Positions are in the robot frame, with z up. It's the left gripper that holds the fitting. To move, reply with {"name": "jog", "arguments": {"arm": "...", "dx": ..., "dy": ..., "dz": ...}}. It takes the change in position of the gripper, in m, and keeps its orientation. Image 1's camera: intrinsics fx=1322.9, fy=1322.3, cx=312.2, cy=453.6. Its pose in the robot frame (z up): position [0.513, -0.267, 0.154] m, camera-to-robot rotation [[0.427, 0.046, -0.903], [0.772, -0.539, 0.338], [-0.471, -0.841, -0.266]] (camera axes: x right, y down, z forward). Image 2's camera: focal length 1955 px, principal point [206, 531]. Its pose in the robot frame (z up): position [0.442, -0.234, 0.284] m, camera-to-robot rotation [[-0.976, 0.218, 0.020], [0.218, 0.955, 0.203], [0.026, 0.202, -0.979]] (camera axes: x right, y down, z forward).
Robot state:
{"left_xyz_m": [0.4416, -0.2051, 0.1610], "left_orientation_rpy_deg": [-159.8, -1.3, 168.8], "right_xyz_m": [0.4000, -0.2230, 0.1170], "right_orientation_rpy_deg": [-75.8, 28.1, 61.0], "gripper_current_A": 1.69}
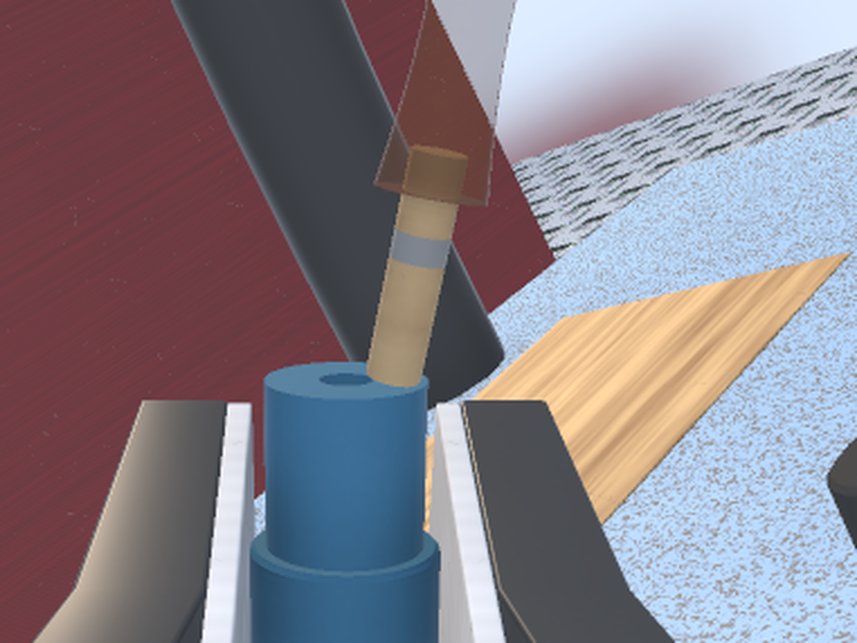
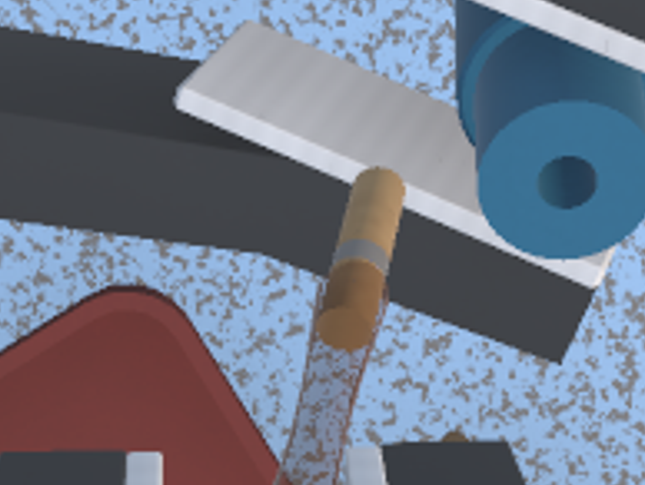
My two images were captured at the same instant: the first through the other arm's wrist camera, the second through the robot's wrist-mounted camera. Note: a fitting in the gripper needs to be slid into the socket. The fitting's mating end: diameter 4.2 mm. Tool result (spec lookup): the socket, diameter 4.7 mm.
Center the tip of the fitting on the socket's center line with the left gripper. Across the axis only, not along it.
{"name": "jog", "arguments": {"arm": "left", "dx": -0.0141, "dy": 0.0045, "dz": 0.0012}}
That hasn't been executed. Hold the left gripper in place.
{"name": "jog", "arguments": {"arm": "left", "dx": 0.0000, "dy": 0.0000, "dz": 0.0000}}
